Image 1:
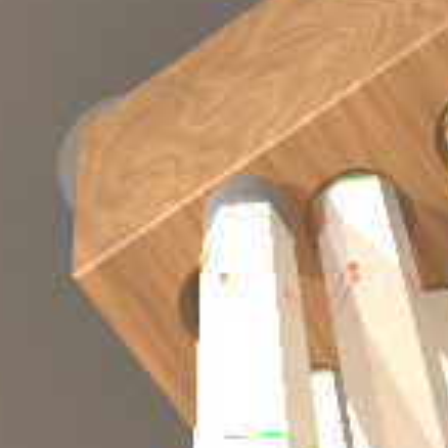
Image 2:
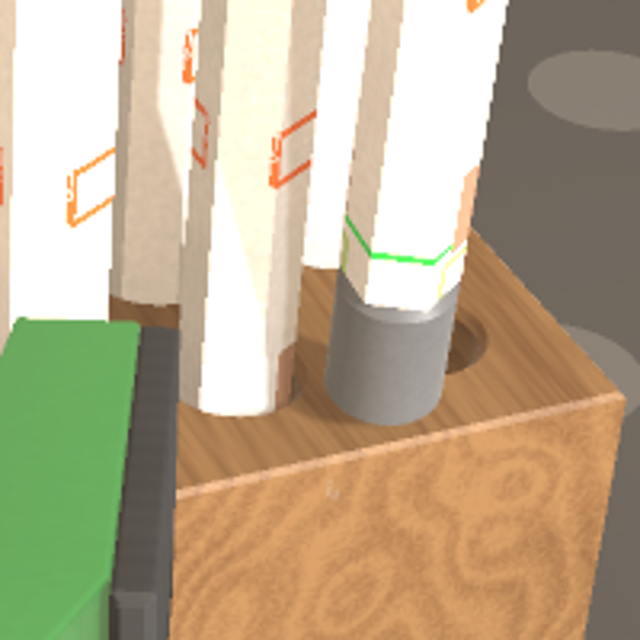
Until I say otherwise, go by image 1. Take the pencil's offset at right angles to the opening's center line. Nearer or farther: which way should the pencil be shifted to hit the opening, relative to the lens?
Farther
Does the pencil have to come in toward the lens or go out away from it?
out
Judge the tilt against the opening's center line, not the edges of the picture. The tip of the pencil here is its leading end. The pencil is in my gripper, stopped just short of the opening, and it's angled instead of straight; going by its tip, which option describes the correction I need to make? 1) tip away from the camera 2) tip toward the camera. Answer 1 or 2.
2
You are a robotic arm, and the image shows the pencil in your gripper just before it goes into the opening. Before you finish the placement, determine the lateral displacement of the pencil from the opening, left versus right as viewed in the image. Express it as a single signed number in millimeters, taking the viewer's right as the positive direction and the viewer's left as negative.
+2.4 mm
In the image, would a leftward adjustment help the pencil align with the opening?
Yes
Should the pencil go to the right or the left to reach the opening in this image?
The left
